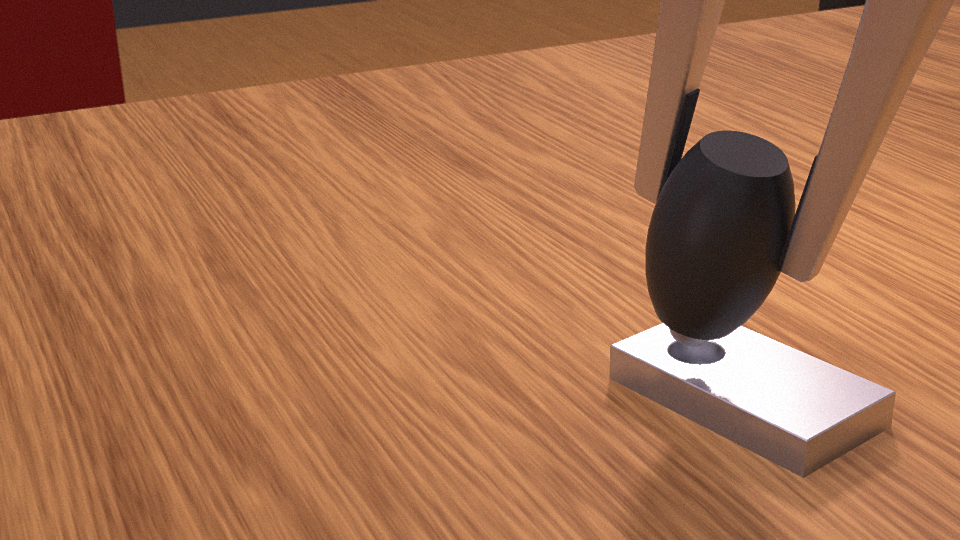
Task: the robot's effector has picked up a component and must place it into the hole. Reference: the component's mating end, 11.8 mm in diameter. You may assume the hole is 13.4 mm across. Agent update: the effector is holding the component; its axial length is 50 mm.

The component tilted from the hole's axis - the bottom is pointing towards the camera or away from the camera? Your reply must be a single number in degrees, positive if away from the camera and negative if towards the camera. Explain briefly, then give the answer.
If it were straight, the component would be seen about 63° from end-on
It's seen about 54° from end-on
Its tail end leans 63 - 54 = 9° towards the camera, so its bottom points away from the camera
So: 9
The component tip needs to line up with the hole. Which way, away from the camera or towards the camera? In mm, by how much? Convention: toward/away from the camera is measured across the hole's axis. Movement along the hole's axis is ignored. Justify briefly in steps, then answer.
Bottom at (688, 334), hole at (696, 350)
Gap along the axis ≈ 7.0 mm
Pushed straight in, it lands at (687, 360)
Its miss has a component of 10.5 px towards the camera
Scale that way ≈ 1.93 px/mm
Offset = 10.5 / 1.93 = 5.4 mm
So: away, 5.4 mm
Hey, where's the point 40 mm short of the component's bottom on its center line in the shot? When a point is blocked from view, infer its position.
(732, 191)
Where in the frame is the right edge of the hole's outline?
(724, 352)
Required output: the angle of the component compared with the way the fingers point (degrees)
0°
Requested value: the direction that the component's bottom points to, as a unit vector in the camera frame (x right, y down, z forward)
[-0.14, 0.80, 0.58]
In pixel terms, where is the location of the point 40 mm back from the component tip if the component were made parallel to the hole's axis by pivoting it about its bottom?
(697, 173)
